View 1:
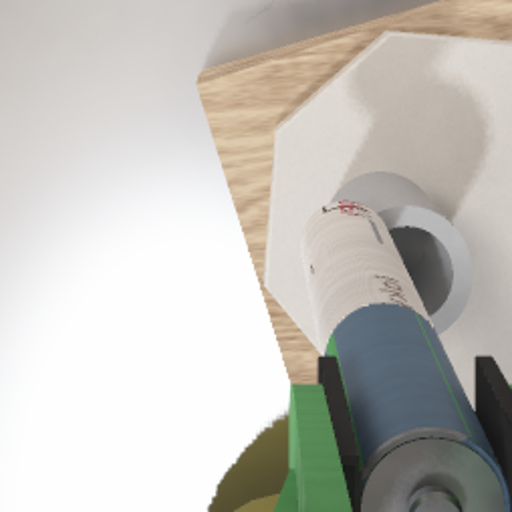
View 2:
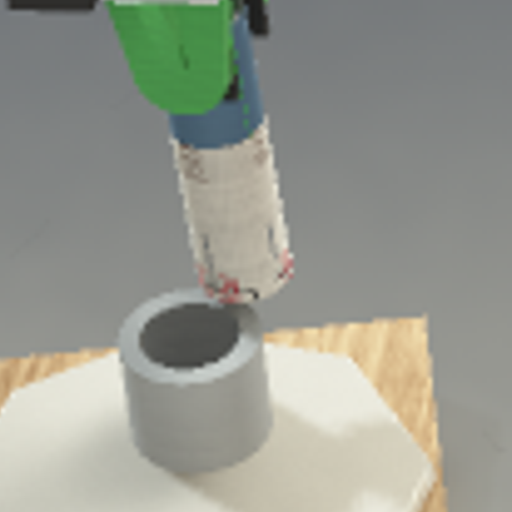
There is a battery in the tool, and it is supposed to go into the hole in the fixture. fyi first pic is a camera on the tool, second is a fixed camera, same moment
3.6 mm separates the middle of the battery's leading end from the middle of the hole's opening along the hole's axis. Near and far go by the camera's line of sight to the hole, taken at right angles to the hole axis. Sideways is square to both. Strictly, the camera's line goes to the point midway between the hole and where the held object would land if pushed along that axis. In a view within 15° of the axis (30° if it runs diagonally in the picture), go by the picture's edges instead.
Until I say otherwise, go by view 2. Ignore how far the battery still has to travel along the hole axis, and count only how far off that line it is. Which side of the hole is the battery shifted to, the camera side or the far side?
The far side, 8 mm.
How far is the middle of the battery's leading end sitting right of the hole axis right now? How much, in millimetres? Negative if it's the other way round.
10
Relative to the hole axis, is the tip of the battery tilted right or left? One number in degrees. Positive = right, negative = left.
3
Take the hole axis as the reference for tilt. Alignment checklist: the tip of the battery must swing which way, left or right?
left
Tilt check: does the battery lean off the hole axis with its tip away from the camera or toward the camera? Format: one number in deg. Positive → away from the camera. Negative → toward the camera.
-3
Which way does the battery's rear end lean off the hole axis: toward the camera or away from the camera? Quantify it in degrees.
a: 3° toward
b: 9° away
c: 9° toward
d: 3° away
d
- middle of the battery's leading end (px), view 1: (345, 244)
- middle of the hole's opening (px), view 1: (406, 274)
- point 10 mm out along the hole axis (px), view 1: (424, 304)
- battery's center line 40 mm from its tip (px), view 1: (405, 428)
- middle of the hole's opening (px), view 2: (189, 336)
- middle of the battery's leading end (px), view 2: (246, 276)
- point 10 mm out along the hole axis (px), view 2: (182, 285)
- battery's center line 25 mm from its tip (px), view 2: (221, 145)
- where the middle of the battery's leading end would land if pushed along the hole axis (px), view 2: (248, 294)
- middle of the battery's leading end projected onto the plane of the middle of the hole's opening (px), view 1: (341, 235)
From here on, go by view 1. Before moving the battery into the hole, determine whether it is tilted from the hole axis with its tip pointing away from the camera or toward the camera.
toward
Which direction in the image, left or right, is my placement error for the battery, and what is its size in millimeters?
Left, 7 mm
